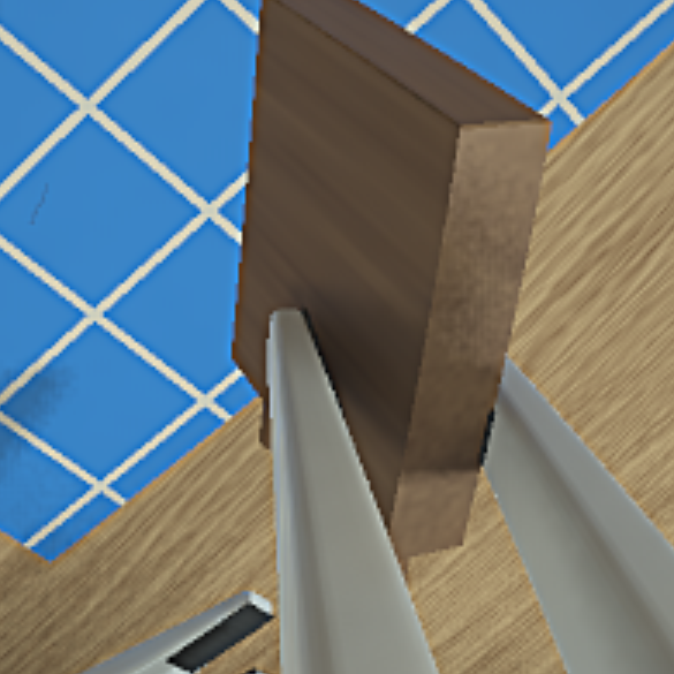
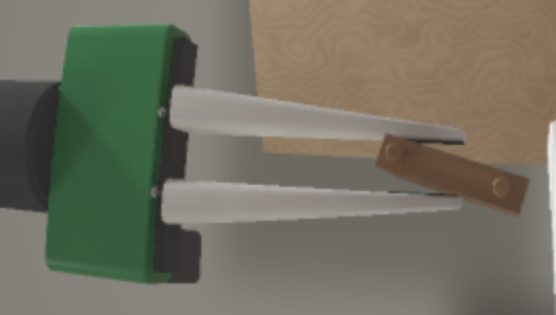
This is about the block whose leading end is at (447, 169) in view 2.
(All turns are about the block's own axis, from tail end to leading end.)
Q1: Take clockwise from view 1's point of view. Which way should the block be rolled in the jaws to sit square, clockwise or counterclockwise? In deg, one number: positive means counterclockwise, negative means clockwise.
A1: -15

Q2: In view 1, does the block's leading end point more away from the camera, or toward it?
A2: Away

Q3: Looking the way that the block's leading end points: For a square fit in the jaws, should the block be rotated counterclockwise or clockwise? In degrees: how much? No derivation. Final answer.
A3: Clockwise, 15°
